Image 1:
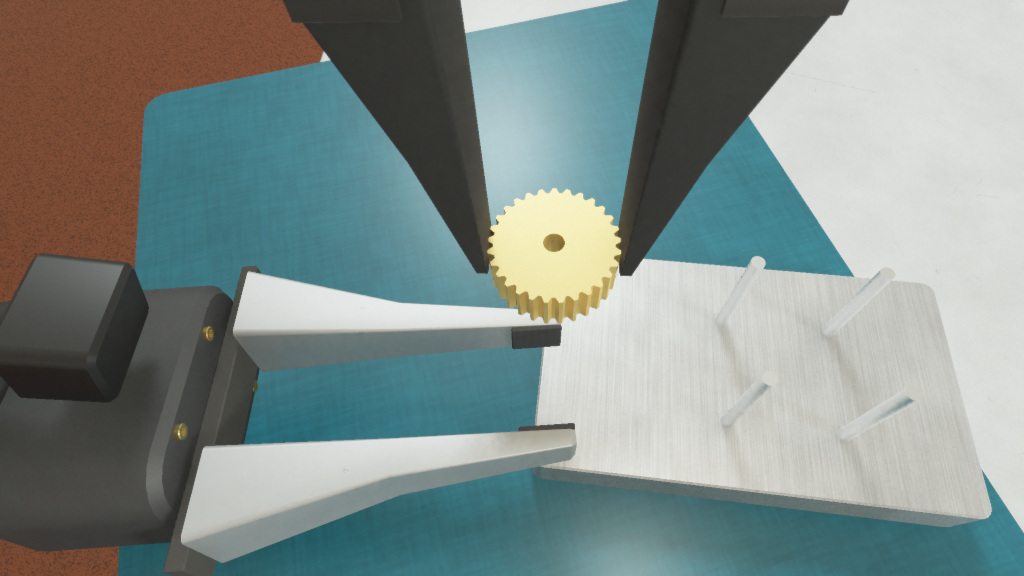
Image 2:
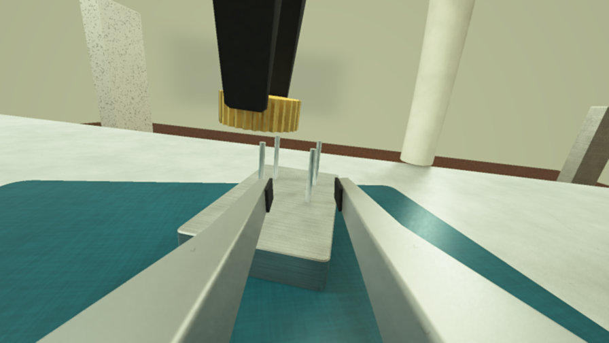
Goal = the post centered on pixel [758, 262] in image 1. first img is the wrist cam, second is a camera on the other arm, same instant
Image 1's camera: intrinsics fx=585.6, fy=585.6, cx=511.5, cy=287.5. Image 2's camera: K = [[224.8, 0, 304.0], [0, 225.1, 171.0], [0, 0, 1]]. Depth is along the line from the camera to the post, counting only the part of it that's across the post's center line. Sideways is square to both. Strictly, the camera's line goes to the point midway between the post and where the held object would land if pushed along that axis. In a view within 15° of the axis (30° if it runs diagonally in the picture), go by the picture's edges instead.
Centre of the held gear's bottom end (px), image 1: (553, 266)
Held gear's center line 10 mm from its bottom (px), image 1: (553, 250)
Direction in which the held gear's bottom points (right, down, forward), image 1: [0.05, 0.46, 0.89]
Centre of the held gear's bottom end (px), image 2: (259, 124)
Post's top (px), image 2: (262, 142)
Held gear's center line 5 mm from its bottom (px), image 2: (260, 114)
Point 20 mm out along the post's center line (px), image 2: (263, 118)
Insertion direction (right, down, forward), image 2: [-0.10, 0.95, 0.30]
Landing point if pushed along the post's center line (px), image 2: (258, 169)
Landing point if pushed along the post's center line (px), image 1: (551, 302)
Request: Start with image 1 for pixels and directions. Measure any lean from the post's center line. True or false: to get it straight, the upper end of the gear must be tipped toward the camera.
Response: False
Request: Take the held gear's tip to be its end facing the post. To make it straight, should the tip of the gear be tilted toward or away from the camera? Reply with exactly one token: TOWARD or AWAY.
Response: TOWARD
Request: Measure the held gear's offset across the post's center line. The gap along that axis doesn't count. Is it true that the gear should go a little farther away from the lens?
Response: Yes
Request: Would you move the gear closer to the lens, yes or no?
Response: No
